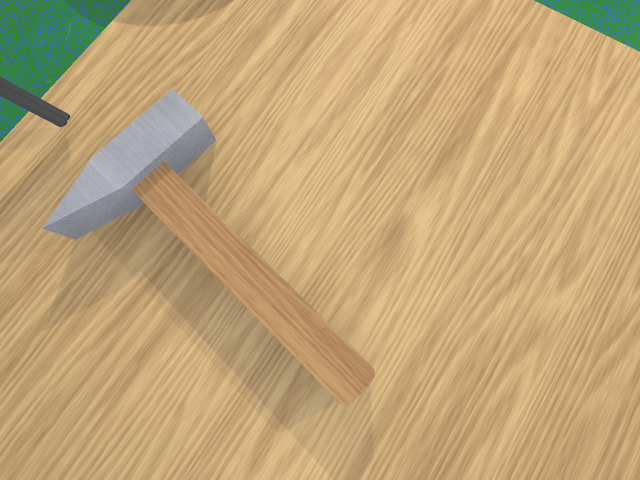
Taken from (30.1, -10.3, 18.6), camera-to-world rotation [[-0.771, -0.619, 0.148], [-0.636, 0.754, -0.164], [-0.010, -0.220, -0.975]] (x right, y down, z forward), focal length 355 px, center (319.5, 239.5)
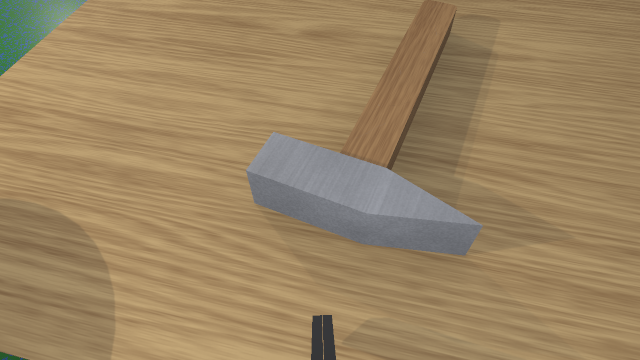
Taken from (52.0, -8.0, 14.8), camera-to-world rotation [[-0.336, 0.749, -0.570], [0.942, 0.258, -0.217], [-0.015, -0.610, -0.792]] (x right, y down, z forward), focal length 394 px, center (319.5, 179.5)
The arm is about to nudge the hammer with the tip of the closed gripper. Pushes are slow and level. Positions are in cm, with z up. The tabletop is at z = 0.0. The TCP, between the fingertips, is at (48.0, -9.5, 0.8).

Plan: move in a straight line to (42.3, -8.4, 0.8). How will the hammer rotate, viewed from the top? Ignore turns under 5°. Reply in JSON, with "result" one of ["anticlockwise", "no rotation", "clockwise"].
{"result": "anticlockwise"}

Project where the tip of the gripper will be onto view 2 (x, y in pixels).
(393, 205)

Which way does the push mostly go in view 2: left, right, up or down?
up

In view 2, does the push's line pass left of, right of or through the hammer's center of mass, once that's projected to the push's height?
Right of it
